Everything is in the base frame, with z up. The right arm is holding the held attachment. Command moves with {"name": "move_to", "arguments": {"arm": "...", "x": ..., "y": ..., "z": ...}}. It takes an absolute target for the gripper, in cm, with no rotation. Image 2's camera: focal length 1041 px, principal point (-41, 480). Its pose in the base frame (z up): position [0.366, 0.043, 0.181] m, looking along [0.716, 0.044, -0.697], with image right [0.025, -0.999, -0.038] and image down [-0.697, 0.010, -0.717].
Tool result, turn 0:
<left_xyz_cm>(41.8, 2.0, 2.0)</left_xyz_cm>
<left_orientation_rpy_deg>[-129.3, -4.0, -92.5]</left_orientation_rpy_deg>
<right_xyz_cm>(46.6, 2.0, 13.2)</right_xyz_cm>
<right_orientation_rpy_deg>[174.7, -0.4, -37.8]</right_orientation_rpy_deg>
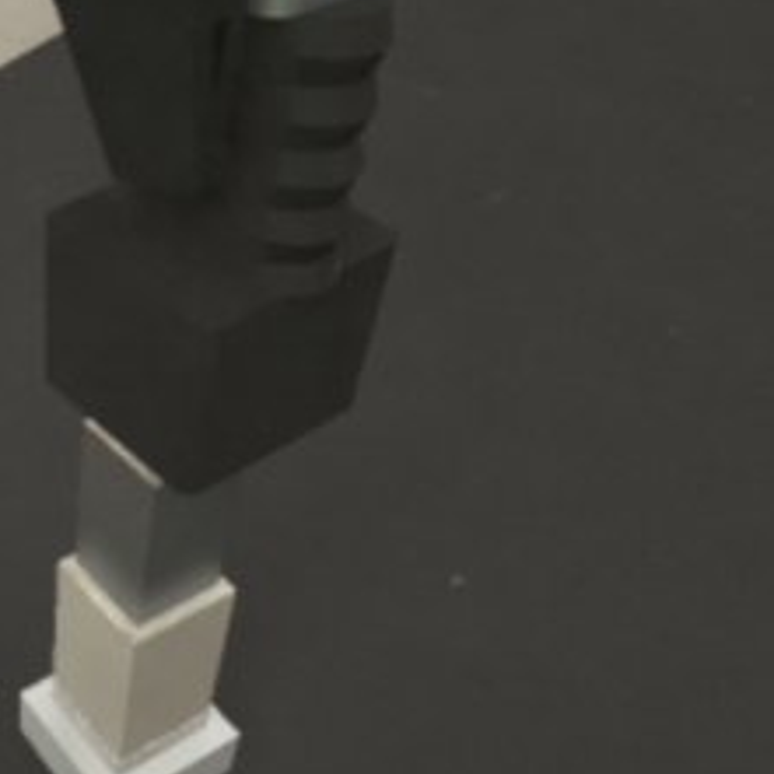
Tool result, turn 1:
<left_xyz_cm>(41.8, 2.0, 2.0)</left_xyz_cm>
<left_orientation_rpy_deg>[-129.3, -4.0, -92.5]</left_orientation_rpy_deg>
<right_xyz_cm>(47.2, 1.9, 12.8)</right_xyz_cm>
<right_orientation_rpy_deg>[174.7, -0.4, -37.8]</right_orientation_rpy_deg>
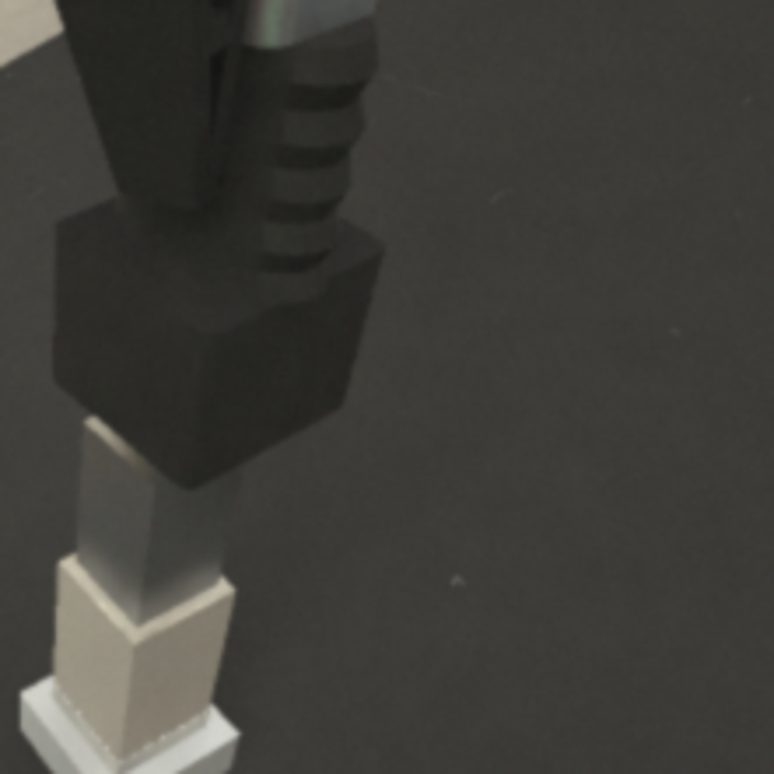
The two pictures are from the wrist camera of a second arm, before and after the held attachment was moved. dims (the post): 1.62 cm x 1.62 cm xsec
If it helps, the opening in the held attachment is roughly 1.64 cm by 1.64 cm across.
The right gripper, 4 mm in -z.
{"name": "move_to", "arguments": {"arm": "right", "x": 47.2, "y": 1.9, "z": 12.4}}
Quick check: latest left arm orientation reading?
[-129.3, -4.0, -92.5]
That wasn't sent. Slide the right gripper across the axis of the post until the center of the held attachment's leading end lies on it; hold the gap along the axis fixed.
{"name": "move_to", "arguments": {"arm": "right", "x": 47.6, "y": 2.1, "z": 12.8}}
